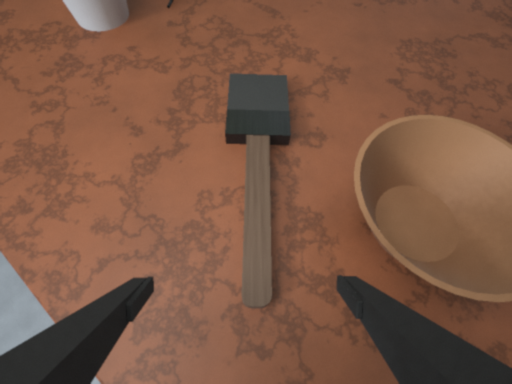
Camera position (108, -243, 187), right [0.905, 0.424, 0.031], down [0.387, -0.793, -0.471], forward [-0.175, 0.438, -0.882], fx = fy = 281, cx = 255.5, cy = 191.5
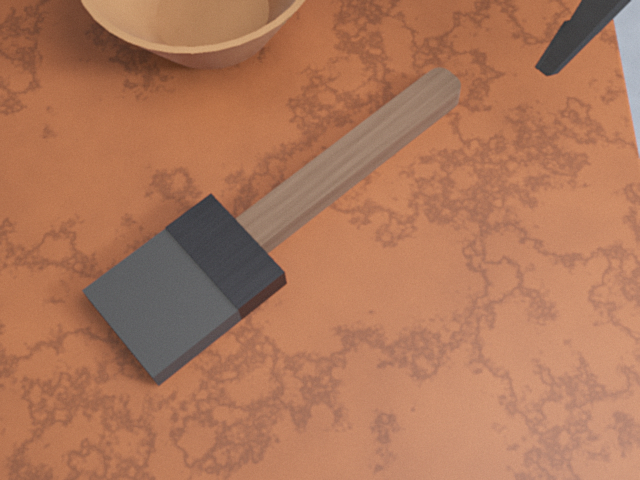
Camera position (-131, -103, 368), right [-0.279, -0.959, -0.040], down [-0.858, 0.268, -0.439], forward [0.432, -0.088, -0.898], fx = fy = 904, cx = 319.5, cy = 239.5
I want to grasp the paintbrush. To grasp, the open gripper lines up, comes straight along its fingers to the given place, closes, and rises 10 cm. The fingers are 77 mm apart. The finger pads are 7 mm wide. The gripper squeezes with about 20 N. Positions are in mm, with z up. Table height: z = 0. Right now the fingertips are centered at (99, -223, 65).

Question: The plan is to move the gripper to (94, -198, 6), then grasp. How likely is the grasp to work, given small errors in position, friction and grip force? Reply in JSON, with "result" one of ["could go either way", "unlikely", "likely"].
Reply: {"result": "likely"}
